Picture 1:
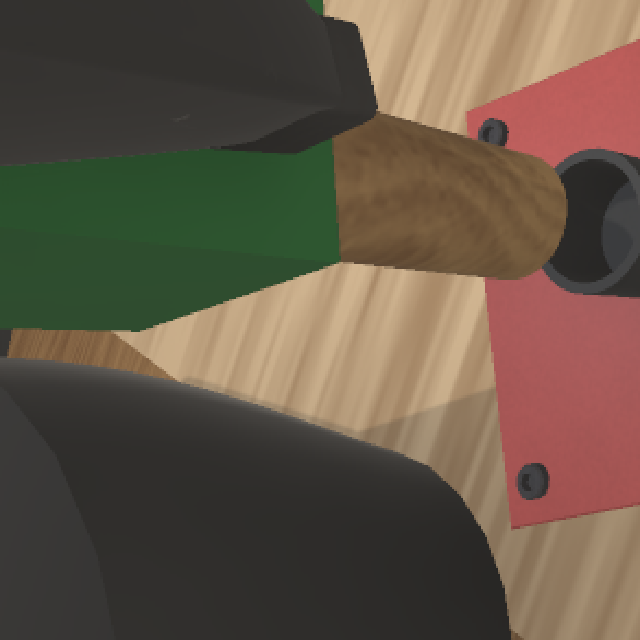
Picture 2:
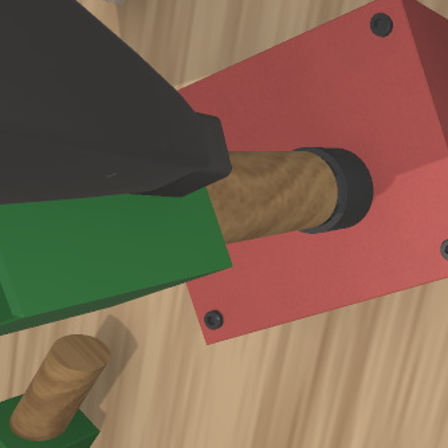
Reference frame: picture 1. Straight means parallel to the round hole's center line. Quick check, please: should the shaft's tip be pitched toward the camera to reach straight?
Yes
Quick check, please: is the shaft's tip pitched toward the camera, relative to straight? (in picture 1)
No
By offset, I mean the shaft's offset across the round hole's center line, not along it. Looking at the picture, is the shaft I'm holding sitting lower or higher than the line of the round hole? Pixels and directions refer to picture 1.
lower
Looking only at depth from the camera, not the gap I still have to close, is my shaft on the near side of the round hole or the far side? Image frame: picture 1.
It's on the far side.
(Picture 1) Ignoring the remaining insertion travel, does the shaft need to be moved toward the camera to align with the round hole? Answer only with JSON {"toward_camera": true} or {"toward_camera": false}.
{"toward_camera": true}
